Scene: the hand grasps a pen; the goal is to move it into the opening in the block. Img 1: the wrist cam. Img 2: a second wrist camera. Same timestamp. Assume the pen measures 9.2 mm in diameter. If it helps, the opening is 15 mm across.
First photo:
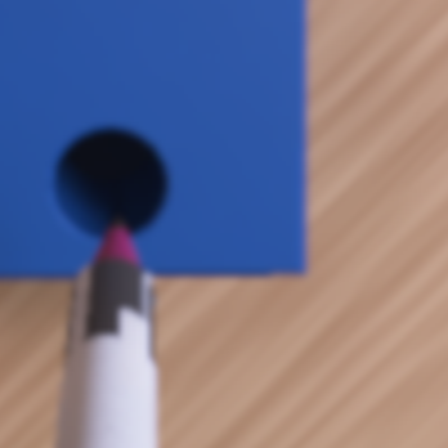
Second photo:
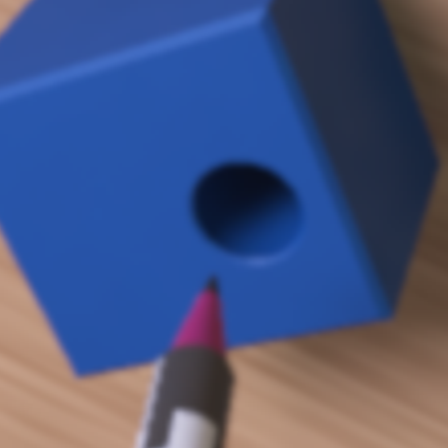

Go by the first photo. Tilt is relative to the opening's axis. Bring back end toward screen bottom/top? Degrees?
Toward screen top, 9°
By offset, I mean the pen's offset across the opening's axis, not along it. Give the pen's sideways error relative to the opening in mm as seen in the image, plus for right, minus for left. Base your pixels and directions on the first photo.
+1 mm
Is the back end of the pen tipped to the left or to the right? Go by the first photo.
left
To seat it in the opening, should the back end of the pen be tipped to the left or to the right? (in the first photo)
right
